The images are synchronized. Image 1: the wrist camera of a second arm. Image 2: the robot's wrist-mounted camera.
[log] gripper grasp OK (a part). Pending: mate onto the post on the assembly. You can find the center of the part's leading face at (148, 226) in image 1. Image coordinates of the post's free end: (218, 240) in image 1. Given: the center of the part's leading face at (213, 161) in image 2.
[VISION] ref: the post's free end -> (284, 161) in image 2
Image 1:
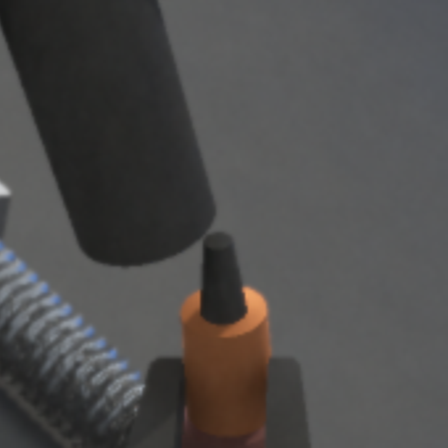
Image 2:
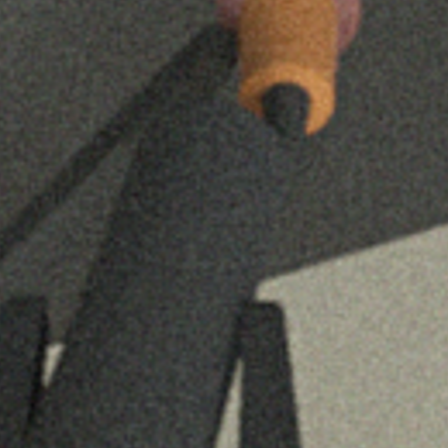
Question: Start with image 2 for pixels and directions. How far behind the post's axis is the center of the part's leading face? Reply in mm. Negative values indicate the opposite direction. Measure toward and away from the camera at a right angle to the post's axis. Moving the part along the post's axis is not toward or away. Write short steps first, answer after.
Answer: Image 2: leading end at (213, 161), post at (284, 161)
Image 1: leading end at (148, 226), post at (218, 240)
Let g be the gap along the axis, d the offset away from image 2's camera, and s the offset to the right in image 2
s ≈ -5.8 mm
In image 2 it looks 0.1 mm out along the axis: 0.65 g + 0.76 d + 0.02 s = 0.1
In image 1 it looks 1.6 mm out along the axis: 0.82 g - 0.52 d + 0.22 s = 1.6
Solving: g = 2.4 mm, d = -1.8 mm
So: -1.8

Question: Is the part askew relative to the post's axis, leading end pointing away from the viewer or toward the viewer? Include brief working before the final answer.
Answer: Leading end at (213, 161)
30 mm back along its center line: (134, 407)
If it were straight, that would be at (195, 441)
The difference has a component of 26.1 px toward the viewer
At about 9.56 px/mm, that's 26.1 / 9.56 = 2.7 mm
Its back end leans asin(2.7 / 30) = 5° that way, so its leading end points away from the viewer
So: Away

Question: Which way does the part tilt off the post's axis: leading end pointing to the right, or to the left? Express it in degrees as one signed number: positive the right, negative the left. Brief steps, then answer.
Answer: Leading end at (213, 161)
30 mm back along its center line: (134, 407)
If it were straight, that would be at (195, 441)
The difference has a component of 62.1 px to the left
At about 14.37 px/mm, that's 62.1 / 14.37 = 4.3 mm
Its back end leans asin(4.3 / 30) = 8° that way, so its leading end points to the right
So: 8

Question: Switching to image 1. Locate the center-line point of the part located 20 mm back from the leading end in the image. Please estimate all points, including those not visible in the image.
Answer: (81, 17)

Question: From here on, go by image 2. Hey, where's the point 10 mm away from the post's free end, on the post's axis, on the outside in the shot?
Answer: (282, 244)

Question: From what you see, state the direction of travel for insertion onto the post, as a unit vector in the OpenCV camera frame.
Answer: [0.02, -0.72, 0.69]

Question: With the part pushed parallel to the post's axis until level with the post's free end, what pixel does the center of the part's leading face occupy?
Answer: (214, 142)

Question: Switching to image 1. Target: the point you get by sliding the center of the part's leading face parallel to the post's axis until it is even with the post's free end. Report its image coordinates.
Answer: (150, 249)
